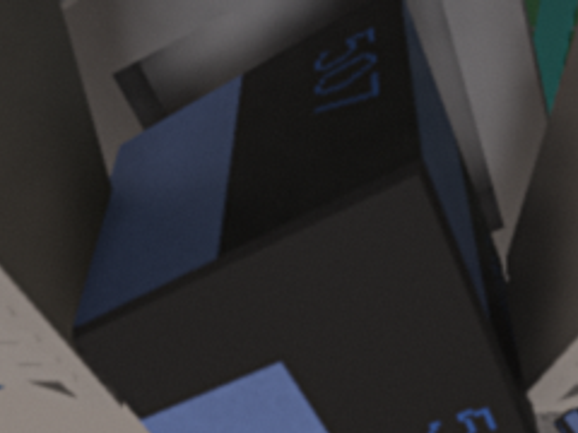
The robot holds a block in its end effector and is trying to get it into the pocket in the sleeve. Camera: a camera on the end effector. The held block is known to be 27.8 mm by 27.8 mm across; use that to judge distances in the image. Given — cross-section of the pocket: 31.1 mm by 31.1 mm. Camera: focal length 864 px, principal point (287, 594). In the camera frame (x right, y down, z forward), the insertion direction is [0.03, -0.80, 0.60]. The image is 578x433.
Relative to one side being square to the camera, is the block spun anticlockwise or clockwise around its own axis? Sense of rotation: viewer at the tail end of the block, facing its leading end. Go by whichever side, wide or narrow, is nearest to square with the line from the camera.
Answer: anticlockwise

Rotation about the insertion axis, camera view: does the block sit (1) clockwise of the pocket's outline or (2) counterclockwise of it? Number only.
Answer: 2

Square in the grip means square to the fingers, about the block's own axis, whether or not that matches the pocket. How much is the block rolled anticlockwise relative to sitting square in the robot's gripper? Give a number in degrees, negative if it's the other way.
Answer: 27.1

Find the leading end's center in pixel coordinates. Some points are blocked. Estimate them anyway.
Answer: (320, 204)

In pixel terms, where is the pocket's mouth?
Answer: (320, 156)

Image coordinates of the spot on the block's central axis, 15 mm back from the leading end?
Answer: (319, 294)

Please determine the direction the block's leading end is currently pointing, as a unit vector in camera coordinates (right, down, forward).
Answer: [0.03, -0.80, 0.60]

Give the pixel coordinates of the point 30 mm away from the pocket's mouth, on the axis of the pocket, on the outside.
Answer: (318, 332)

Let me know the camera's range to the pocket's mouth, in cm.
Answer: 10.1 cm

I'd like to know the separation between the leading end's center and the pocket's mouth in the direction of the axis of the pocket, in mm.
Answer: 9.4 mm

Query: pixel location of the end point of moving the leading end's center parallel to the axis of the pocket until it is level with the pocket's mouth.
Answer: (321, 157)

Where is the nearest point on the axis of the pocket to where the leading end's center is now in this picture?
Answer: (320, 203)

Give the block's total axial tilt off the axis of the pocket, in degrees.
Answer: 0.0 degrees
